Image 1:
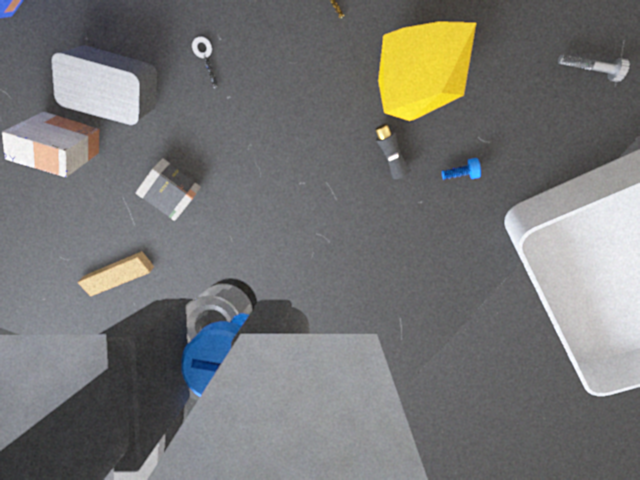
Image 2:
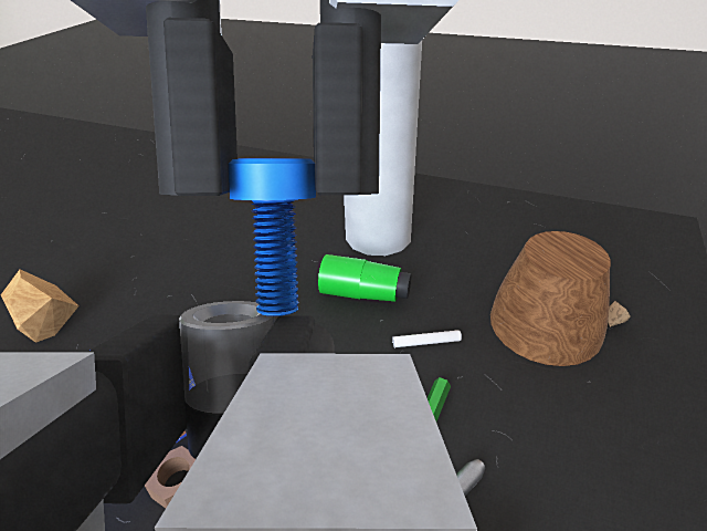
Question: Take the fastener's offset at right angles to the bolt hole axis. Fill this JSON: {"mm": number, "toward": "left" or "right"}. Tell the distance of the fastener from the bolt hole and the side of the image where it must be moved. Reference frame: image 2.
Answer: {"mm": 9.1, "toward": "left"}

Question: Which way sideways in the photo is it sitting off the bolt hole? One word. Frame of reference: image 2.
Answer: right
